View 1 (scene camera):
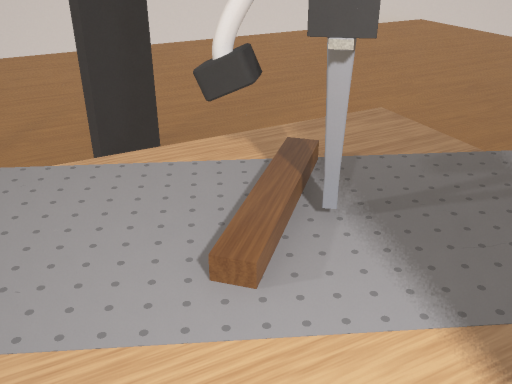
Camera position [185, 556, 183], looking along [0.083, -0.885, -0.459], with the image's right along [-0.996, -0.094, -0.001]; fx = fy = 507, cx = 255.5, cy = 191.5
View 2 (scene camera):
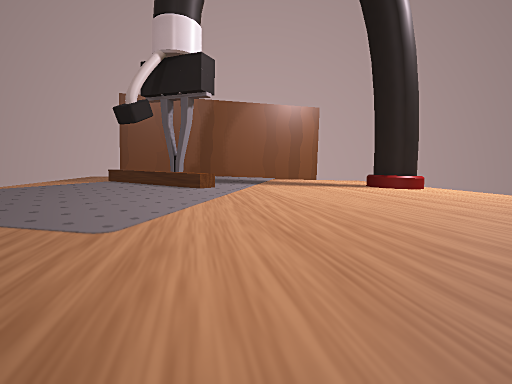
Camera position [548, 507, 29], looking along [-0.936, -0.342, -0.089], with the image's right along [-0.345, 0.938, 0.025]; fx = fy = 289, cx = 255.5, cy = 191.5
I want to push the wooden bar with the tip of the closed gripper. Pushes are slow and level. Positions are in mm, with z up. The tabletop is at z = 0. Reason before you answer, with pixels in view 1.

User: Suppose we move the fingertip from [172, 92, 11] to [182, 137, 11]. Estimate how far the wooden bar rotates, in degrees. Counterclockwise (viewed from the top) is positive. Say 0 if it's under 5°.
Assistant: Center of mass: [275, 196]
Path: [315, 131] to [304, 148]
The line of the push goes through the center of mass.
That leaves almost no lever to turn it.
Answer: 0
